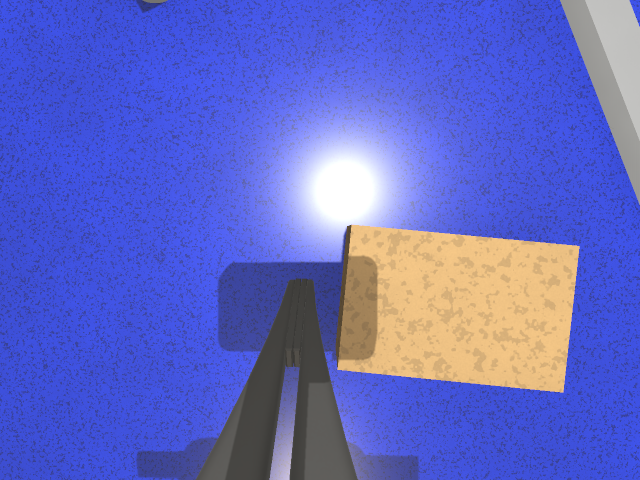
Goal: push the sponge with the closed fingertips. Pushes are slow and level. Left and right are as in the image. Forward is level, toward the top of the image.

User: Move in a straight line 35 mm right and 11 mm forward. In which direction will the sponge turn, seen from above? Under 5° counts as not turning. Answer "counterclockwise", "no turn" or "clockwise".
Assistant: clockwise

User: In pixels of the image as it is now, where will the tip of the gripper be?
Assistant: (380, 260)

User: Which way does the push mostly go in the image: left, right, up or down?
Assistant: right

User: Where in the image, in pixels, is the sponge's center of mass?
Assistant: (445, 301)

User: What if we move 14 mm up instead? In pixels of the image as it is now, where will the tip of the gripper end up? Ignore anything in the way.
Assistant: (299, 291)

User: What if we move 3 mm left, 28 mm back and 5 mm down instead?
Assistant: (296, 344)

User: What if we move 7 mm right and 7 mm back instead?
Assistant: (318, 301)
